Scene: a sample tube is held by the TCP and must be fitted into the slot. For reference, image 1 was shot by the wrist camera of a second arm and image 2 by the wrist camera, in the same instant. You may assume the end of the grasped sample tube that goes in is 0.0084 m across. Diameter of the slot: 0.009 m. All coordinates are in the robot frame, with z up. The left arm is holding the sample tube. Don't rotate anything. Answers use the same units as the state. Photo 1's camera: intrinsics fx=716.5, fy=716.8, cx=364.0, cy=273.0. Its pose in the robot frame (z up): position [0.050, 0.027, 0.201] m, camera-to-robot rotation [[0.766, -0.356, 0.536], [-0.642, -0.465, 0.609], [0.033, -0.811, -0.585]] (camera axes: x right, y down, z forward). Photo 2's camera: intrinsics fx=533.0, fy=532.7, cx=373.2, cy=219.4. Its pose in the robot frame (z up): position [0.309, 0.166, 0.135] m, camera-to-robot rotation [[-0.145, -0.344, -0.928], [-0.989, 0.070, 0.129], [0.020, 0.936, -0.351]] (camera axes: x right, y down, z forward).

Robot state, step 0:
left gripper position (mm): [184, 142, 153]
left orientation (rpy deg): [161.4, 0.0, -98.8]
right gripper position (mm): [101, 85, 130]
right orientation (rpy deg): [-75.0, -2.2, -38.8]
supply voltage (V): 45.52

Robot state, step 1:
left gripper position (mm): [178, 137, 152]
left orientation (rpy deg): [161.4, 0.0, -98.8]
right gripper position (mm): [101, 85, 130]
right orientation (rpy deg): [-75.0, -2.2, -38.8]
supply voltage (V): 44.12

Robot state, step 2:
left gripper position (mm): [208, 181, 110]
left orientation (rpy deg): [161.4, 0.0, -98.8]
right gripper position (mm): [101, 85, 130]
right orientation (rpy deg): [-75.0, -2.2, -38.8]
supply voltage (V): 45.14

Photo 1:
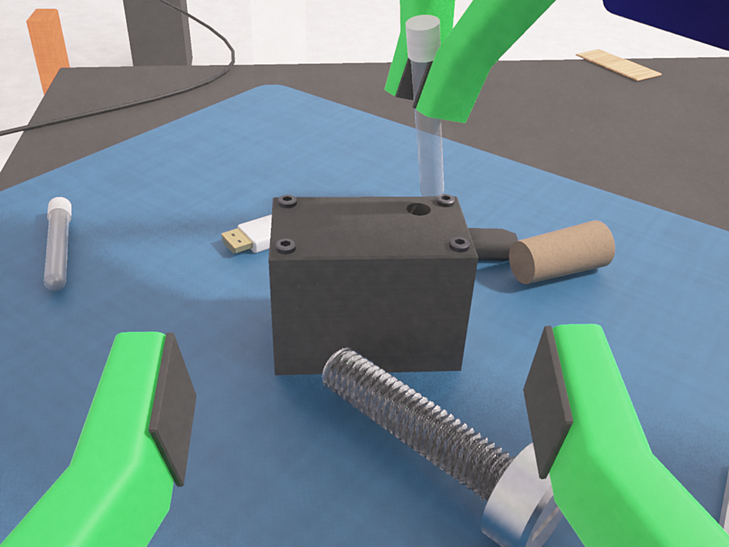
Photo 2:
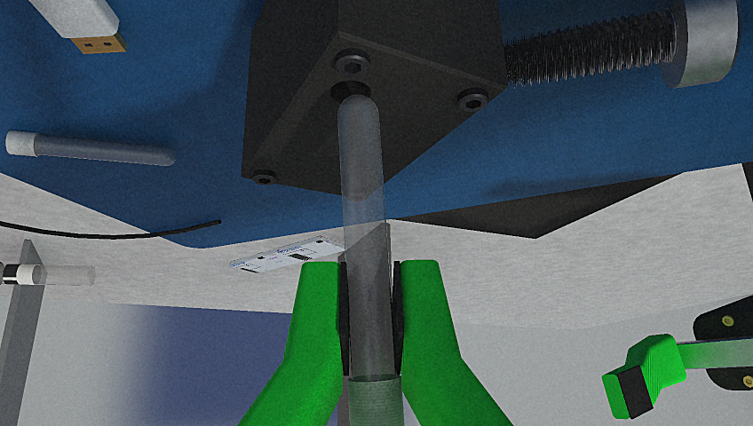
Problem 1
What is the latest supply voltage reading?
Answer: 45.14 V
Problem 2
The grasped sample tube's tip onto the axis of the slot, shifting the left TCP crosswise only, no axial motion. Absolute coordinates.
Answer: [204, 183, 110]
